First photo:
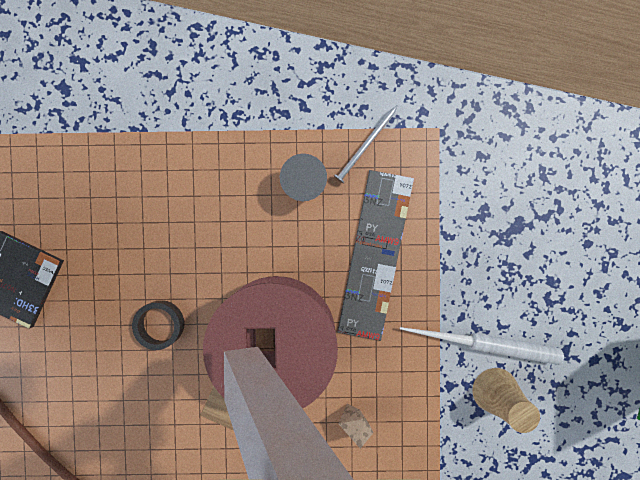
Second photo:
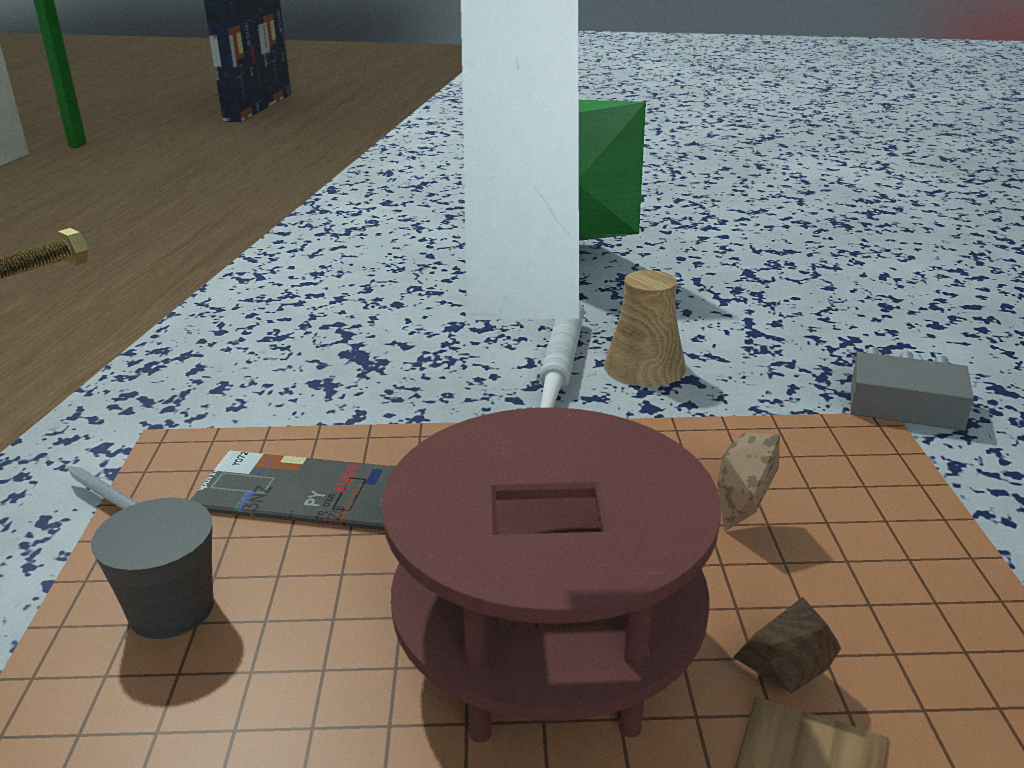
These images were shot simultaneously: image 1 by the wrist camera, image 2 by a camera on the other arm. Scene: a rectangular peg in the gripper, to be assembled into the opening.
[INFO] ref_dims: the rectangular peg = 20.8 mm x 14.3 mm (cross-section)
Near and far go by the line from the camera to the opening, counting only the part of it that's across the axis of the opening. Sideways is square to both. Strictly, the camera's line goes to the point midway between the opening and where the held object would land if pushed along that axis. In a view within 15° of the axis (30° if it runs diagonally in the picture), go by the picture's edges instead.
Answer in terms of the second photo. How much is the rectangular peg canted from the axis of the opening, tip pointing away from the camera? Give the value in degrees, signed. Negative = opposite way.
-22

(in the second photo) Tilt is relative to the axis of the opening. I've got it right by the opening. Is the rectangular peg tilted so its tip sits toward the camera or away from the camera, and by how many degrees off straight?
Tip toward the camera, 22°

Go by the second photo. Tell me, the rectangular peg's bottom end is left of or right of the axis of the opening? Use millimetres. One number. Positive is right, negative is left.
-5.4

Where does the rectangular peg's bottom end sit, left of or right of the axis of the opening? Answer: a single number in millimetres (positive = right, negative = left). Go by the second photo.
-5.4

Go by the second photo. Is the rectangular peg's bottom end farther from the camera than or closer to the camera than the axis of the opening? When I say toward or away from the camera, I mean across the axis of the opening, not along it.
Closer

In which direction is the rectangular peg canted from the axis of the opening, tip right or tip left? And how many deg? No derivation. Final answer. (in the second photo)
1° right
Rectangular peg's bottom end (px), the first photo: (241, 373)
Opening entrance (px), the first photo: (260, 349)
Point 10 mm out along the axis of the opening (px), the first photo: (257, 355)
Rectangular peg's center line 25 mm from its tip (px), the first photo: (253, 398)
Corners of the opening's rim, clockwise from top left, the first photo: (245, 329), (274, 328), (275, 369), (246, 369)
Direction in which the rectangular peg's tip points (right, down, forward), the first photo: [-0.38, -0.04, 0.92]
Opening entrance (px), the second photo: (548, 507)
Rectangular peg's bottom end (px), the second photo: (522, 317)
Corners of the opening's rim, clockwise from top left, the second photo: (495, 487), (595, 484), (604, 528), (497, 531)
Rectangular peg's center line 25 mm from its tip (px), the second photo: (520, 185)
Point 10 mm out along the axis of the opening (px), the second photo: (548, 469)
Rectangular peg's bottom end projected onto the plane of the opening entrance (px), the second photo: (523, 509)
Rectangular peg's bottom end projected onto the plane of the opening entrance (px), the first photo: (259, 339)
